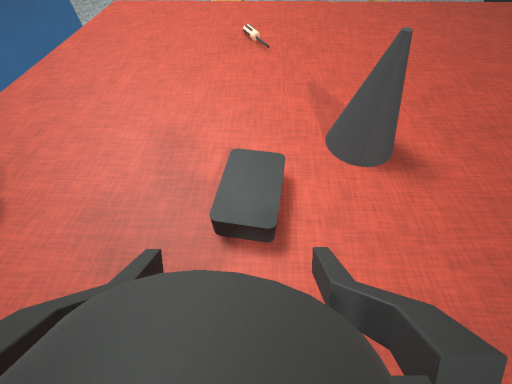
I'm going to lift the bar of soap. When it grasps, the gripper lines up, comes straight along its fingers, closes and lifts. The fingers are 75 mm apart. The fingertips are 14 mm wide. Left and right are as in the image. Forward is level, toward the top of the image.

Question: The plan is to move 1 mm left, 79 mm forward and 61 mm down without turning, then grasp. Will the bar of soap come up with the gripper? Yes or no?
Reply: Yes

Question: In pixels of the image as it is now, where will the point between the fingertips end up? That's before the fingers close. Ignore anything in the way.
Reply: (244, 201)

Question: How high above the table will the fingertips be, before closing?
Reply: 15 mm

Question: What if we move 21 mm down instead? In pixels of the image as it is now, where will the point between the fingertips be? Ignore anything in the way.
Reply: (239, 274)

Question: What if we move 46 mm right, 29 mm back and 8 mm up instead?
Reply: (346, 323)
